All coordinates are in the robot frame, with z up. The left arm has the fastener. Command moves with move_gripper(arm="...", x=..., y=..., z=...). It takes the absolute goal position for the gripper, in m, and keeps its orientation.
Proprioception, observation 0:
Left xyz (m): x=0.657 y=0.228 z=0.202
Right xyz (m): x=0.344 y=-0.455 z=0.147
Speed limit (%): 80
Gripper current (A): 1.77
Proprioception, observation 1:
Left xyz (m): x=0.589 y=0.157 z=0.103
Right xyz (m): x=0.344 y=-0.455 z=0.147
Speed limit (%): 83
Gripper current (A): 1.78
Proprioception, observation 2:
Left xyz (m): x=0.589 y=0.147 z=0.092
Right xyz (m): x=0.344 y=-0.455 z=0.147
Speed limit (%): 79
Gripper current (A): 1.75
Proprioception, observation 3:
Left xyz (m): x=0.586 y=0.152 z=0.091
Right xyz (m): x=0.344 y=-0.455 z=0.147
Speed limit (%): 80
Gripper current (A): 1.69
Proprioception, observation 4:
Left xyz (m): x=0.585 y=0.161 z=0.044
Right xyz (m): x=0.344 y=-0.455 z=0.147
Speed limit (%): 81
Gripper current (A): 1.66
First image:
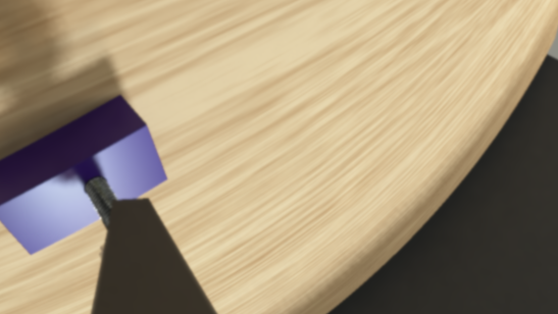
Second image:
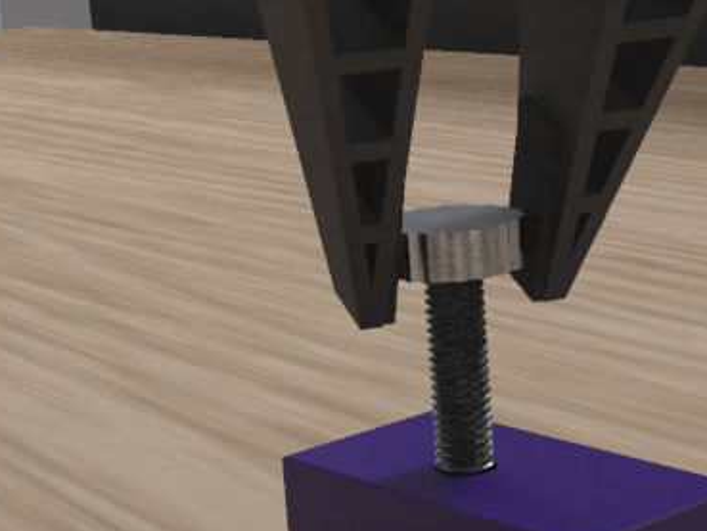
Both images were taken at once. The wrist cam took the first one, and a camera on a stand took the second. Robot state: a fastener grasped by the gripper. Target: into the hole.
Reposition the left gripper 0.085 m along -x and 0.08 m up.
move_gripper(arm="left", x=0.500, y=0.161, z=0.124)
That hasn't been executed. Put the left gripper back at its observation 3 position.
move_gripper(arm="left", x=0.586, y=0.152, z=0.091)
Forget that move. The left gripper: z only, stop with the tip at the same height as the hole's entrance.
move_gripper(arm="left", x=0.585, y=0.161, z=0.044)
